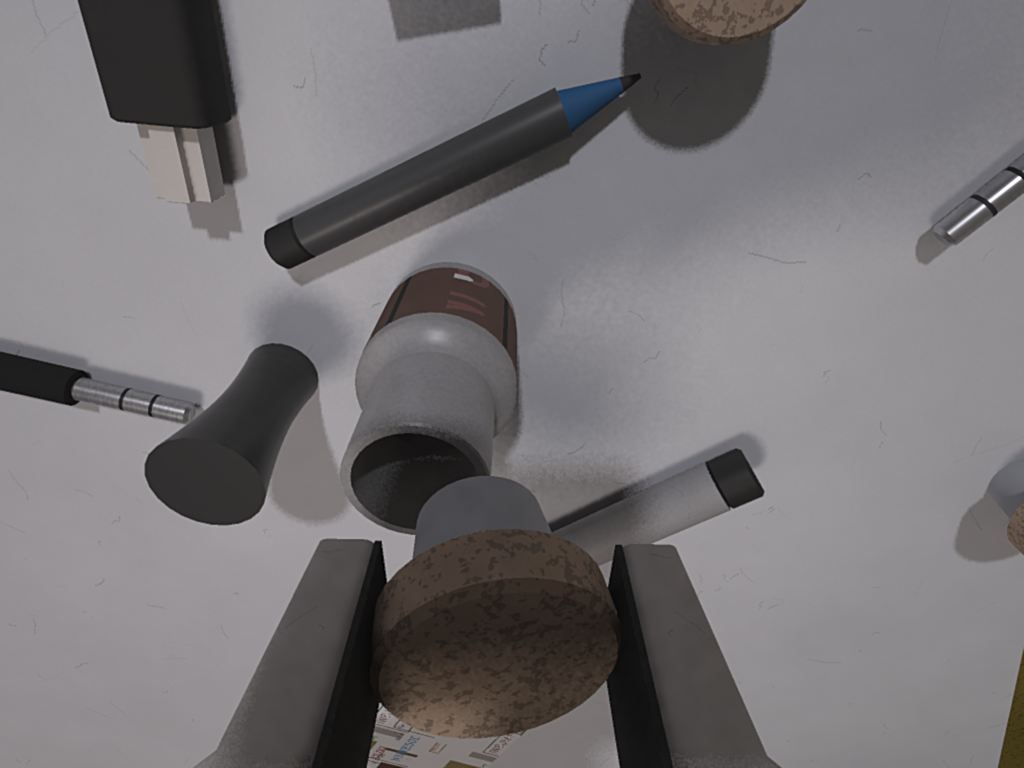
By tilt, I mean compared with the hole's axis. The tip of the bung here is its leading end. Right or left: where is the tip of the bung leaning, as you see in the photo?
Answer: left

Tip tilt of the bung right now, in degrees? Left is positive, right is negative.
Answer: +9°

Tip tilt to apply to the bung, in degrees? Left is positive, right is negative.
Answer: -9°

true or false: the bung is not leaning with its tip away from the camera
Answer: false

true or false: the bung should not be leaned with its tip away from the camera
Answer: true

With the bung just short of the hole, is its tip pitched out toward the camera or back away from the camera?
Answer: Back away from the camera

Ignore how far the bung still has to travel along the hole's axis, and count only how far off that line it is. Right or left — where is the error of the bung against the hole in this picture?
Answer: Right

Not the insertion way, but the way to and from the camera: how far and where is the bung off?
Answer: 3.5 mm too close to the camera

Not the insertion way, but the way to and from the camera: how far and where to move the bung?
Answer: 3.5 mm farther from the camera
